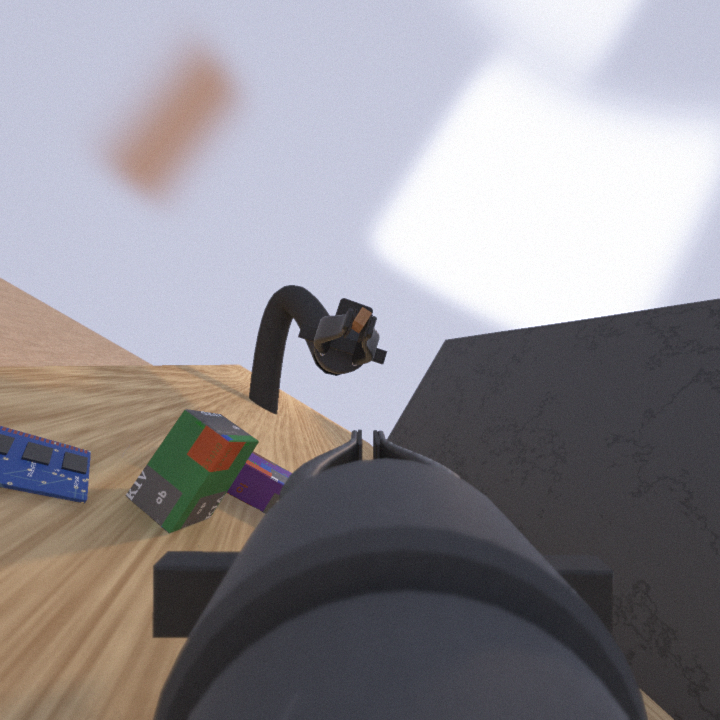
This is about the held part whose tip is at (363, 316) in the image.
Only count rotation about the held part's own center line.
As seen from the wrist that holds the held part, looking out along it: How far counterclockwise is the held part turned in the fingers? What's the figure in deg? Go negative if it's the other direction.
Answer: 15
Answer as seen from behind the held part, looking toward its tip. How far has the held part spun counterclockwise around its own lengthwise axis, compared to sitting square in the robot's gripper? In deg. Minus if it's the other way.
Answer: 15
